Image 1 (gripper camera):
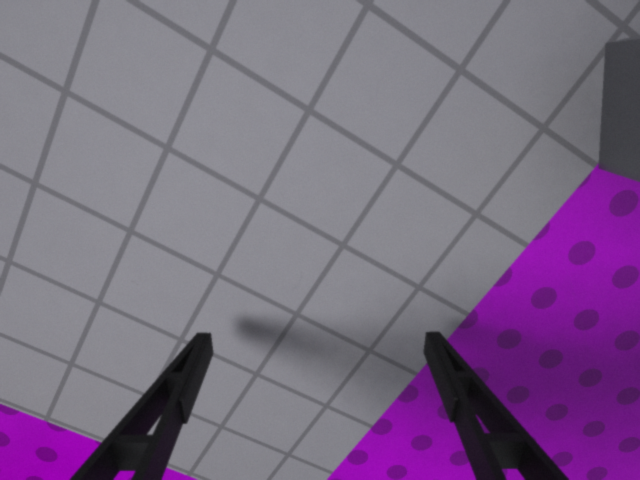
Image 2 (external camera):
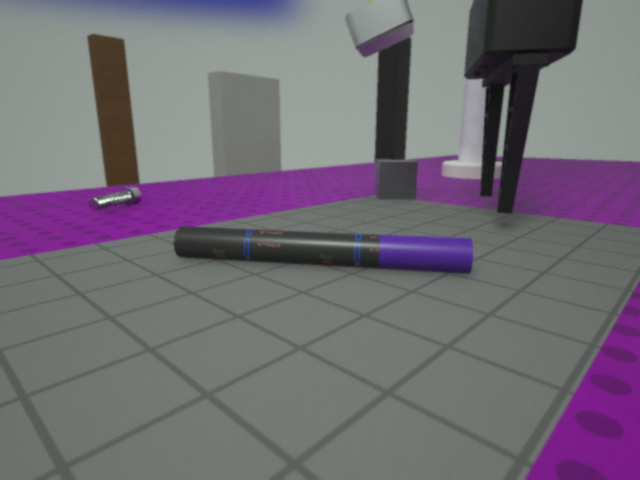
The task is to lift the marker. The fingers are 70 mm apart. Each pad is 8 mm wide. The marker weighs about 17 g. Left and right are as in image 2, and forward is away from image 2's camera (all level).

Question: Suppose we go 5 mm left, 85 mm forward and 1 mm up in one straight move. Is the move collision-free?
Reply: Yes
